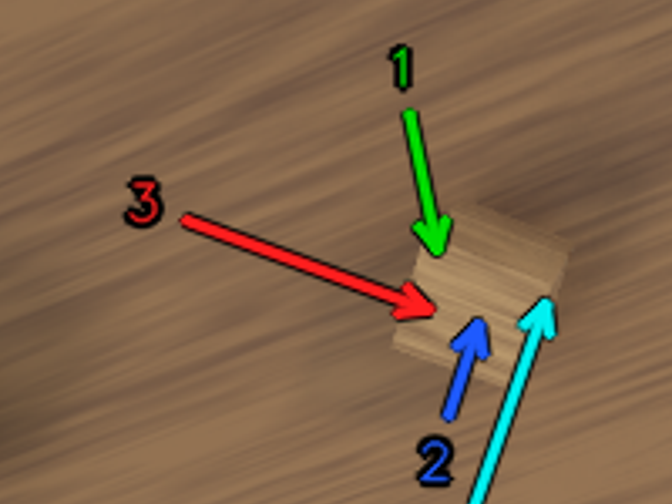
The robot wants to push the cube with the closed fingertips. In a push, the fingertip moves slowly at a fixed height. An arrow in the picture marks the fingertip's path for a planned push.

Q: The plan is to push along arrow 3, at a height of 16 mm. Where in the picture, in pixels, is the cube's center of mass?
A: (486, 292)

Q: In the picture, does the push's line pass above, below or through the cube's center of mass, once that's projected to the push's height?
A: Below it

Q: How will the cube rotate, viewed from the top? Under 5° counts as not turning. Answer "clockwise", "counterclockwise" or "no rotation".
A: counterclockwise
